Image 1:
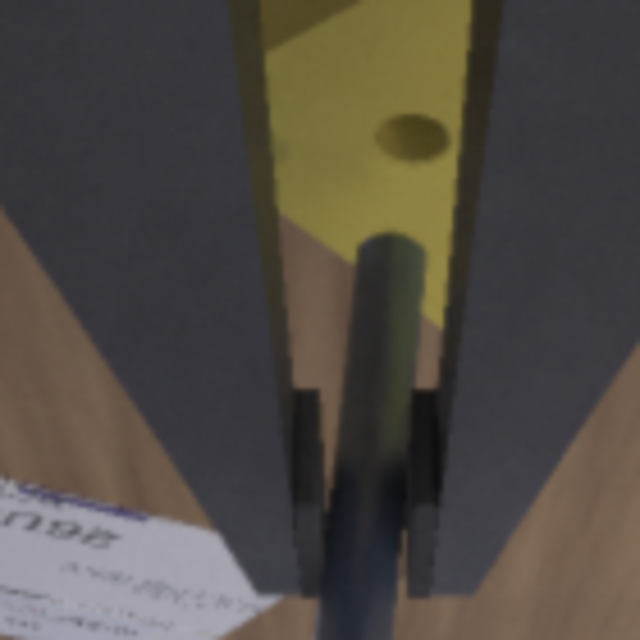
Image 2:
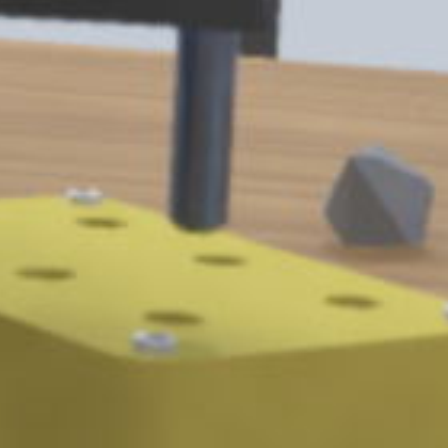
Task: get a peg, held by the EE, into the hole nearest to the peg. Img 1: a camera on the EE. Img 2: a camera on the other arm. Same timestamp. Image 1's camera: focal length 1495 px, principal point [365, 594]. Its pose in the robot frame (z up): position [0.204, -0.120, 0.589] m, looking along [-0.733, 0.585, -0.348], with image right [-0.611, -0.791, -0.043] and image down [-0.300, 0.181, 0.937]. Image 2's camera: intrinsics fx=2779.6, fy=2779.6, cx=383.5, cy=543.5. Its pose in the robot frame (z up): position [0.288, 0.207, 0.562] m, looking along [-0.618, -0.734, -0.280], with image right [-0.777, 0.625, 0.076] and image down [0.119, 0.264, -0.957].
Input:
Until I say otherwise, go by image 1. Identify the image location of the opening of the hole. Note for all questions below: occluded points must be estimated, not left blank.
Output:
[411, 140]
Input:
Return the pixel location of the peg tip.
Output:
[392, 245]
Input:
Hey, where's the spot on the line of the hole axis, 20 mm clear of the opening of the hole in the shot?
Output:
[404, 321]
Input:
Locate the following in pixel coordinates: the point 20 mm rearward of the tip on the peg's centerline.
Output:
[374, 432]
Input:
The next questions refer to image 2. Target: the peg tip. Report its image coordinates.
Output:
[197, 229]
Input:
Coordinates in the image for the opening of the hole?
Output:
[173, 317]
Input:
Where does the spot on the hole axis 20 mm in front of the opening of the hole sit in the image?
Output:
[183, 141]
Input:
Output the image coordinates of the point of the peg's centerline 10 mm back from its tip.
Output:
[202, 141]
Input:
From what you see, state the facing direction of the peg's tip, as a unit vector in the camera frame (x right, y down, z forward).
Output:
[-0.07, 0.94, 0.33]
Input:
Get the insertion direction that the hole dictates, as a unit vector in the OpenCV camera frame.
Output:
[-0.08, 0.96, 0.28]
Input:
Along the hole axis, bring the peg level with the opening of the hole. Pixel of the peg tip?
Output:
[192, 321]
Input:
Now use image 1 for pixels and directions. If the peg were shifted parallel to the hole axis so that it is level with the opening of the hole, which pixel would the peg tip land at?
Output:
[396, 154]
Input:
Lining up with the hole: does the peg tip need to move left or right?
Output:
right
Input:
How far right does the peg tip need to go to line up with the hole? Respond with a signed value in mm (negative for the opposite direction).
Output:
+1
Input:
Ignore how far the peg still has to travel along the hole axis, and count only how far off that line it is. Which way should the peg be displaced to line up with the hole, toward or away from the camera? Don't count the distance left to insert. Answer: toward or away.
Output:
toward
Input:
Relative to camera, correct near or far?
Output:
Near
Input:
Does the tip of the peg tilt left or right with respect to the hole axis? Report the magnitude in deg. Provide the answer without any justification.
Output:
right, 3°
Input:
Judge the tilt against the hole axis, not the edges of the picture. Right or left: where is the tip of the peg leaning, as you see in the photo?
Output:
right
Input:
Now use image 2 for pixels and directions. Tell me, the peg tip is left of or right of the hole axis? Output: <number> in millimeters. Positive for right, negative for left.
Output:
+2
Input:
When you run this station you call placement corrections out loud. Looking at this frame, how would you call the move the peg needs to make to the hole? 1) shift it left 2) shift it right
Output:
1
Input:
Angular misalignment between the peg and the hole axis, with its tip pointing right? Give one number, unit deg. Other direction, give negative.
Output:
0
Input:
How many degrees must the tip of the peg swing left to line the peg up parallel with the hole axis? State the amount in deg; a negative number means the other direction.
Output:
0
